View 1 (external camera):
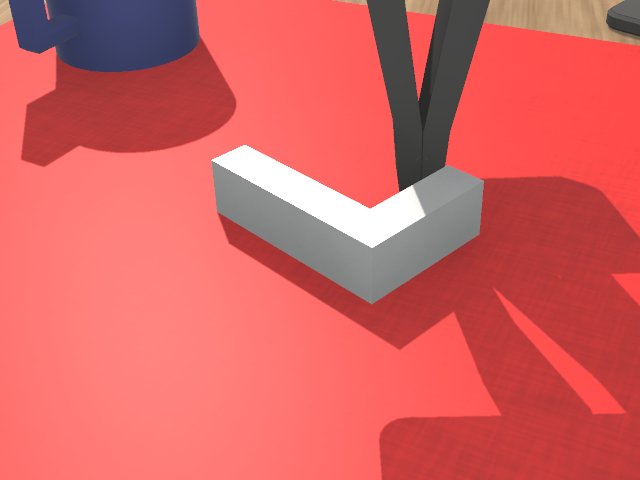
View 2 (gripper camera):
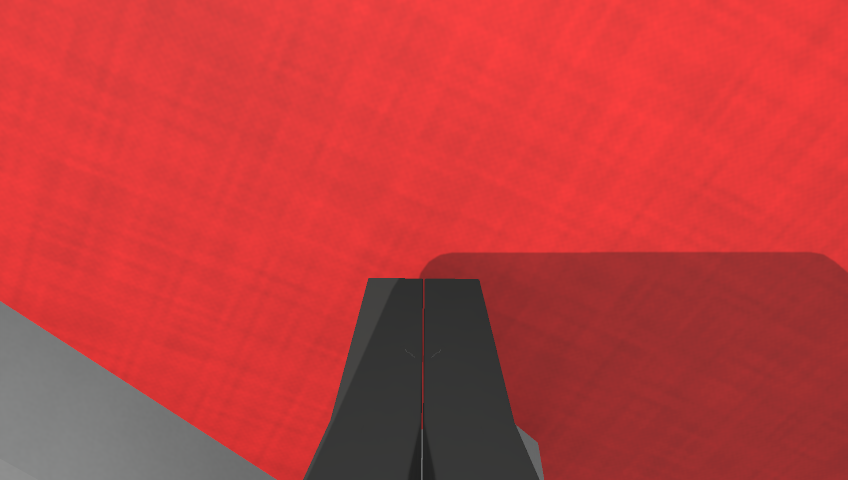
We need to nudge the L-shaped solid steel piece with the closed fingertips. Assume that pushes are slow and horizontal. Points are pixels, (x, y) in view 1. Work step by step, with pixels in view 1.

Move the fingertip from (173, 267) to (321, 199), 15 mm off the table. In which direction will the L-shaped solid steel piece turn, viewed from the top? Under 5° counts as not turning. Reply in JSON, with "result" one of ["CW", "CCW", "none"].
Center of mass: (344, 219)
Looking along the push, its line passes 10 mm left of the center of mass.
Pushing on the left turns it clockwise.
Answer: {"result": "CW"}
